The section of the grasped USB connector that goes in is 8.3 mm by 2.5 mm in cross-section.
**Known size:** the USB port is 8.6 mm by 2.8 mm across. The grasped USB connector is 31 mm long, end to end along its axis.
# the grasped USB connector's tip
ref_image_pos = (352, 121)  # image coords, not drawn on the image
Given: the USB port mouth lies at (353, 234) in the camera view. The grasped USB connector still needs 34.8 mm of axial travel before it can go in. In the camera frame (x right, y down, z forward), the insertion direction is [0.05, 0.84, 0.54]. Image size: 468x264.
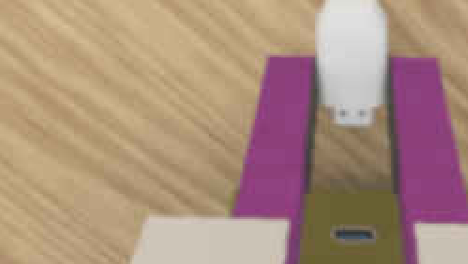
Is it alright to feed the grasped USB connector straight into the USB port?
Yes. It's lined up and straight, so guide it straight in.

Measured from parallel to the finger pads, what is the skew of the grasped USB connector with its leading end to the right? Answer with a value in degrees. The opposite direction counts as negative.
0.5
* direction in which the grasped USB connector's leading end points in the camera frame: [0.05, 0.84, 0.54]
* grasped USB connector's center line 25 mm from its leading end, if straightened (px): (351, 23)
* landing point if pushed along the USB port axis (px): (353, 235)
